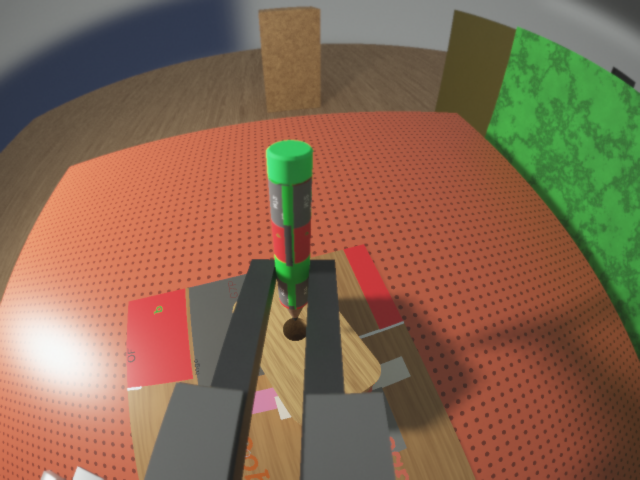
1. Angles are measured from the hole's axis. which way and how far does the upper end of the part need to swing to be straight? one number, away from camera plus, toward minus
-7.2°
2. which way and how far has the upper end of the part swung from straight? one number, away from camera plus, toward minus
+7.2°
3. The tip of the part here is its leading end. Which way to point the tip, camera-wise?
Away from the camera.
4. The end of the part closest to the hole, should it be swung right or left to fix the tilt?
It should be swung right.
